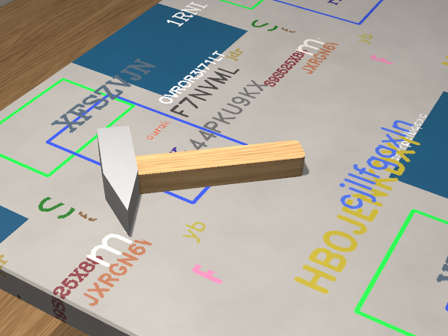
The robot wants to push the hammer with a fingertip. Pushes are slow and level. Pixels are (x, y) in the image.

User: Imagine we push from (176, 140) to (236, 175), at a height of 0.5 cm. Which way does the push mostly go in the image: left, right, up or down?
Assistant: right

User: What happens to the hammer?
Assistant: It slides, and turns clockwise by about 20° (seen from above).
